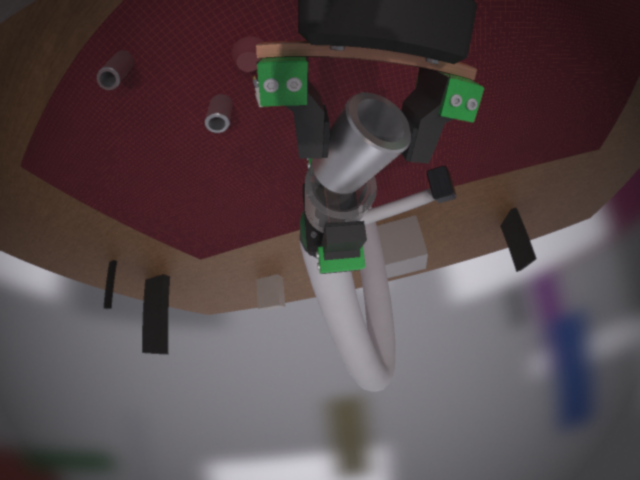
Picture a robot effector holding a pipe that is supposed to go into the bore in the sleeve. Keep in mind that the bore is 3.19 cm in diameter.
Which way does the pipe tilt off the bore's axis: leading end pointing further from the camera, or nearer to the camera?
nearer
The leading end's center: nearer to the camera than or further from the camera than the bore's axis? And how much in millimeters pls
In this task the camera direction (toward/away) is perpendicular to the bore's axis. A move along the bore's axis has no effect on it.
further, 3 mm
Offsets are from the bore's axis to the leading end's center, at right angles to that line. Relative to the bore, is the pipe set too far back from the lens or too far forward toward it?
Too far back from the lens, 3 mm.
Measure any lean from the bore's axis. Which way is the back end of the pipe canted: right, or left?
It's canted right.
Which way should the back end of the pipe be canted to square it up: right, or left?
It should be canted left.
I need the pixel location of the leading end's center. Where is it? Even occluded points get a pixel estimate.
(339, 167)
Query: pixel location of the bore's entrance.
(341, 183)
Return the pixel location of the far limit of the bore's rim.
(347, 161)
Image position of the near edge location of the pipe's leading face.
(332, 191)
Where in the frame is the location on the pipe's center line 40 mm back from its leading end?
(375, 126)
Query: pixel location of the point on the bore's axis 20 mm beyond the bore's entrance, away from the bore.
(346, 167)
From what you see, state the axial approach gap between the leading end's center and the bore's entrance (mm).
14 mm
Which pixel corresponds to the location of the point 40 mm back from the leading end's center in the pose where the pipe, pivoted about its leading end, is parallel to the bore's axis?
(351, 122)
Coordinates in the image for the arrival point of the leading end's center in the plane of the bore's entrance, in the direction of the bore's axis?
(336, 178)
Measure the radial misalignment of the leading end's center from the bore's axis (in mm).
5 mm
